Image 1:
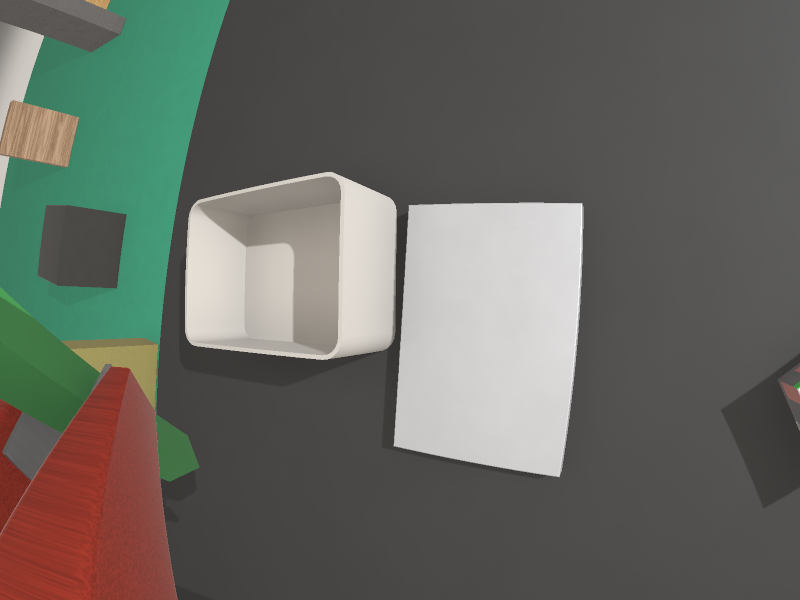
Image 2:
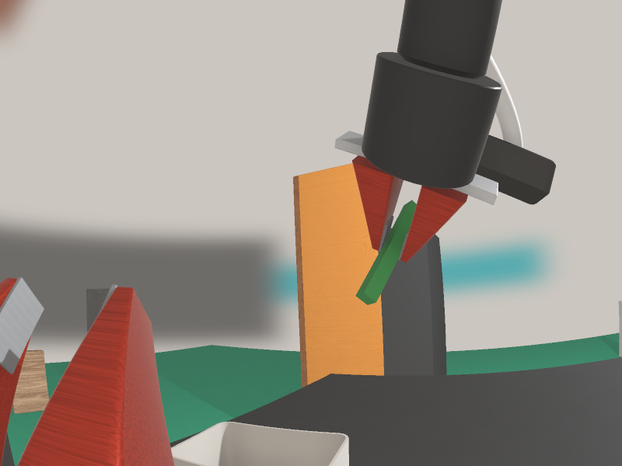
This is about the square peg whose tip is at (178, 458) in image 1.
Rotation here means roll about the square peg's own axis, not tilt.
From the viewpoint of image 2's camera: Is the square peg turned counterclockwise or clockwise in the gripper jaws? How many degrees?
clockwise, 30 degrees

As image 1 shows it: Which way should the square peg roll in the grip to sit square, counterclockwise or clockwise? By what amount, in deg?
clockwise, 30 degrees

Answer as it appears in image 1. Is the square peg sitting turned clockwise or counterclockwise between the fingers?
counterclockwise

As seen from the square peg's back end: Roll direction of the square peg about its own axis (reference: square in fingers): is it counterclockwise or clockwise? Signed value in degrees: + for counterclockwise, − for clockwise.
30
